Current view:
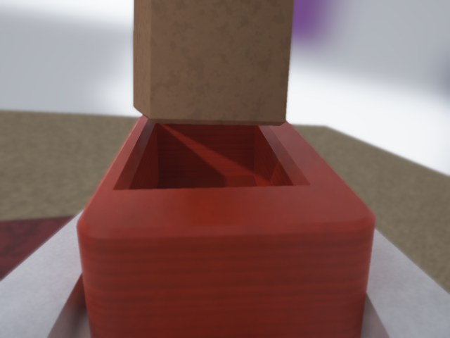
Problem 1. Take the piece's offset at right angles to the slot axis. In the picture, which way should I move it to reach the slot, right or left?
right
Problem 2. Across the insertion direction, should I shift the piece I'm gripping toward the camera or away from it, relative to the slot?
I should shift it toward the camera.
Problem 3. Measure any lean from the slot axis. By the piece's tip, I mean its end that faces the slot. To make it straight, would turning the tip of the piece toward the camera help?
No
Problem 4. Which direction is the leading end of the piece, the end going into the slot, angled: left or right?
left
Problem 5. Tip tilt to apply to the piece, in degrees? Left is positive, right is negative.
-3°
